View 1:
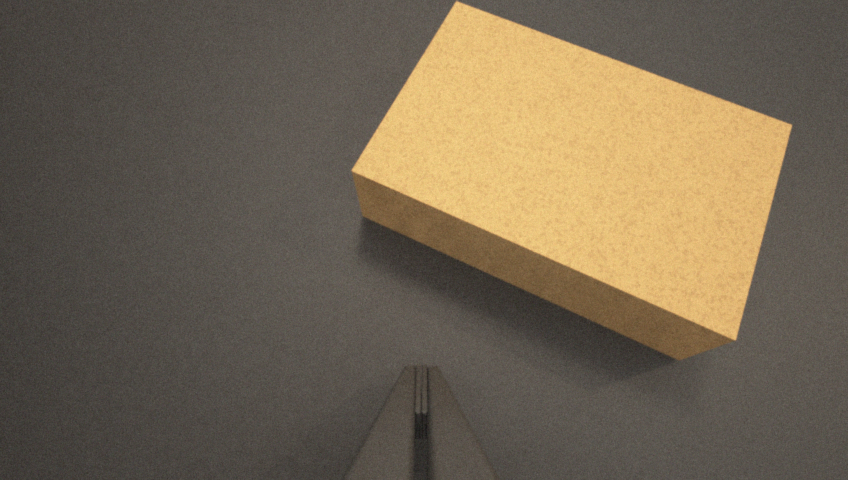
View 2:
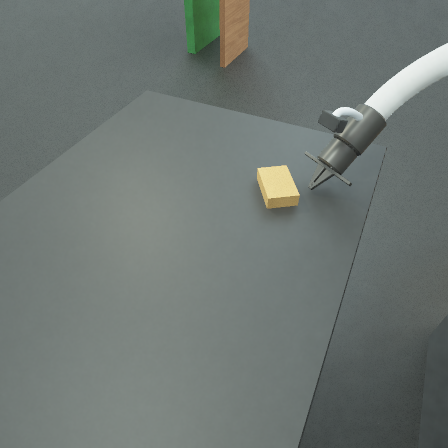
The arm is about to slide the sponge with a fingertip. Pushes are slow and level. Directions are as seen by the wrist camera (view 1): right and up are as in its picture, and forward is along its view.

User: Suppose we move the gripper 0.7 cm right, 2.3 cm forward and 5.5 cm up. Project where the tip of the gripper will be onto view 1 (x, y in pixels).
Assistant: [448, 161]

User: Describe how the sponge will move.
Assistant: It slides, and turns clockwise by about 25° (seen from above).
